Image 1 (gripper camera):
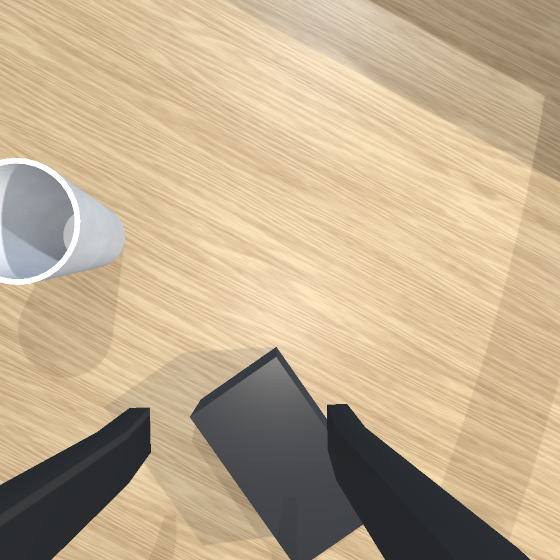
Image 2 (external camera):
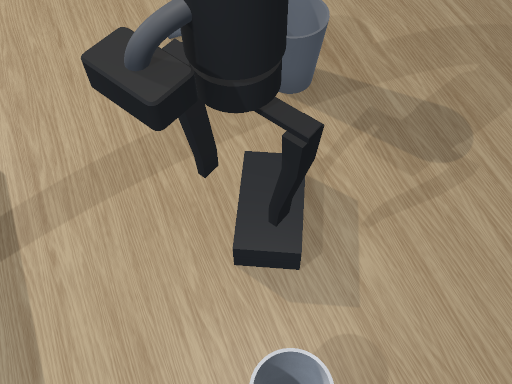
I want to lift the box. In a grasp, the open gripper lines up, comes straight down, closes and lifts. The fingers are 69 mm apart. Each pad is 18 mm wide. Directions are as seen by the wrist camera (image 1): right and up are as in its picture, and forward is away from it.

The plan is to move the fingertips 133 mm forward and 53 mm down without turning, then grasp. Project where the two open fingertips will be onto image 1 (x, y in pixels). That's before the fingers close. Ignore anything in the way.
(210, 435) and (306, 433)

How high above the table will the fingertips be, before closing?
17 mm

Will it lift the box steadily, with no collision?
No
